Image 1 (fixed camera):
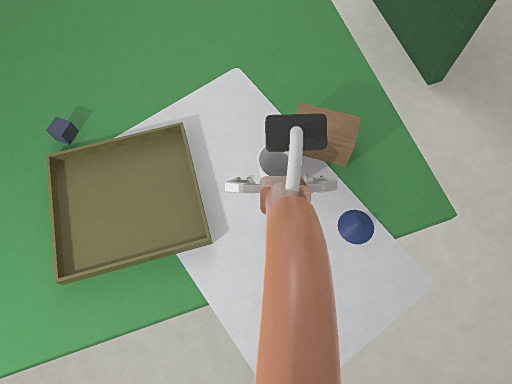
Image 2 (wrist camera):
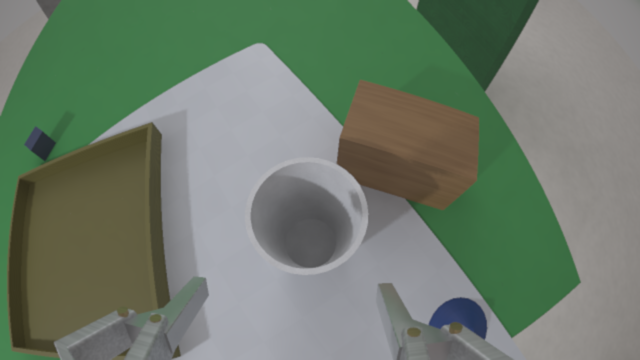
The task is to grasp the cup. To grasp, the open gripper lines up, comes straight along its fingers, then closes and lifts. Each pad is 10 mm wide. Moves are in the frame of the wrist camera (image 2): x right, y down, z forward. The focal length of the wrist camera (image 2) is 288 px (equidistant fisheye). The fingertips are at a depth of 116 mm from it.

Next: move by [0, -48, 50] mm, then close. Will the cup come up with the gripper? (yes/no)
no

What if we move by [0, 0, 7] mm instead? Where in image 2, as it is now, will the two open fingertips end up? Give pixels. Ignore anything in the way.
[212, 281] and [373, 287]
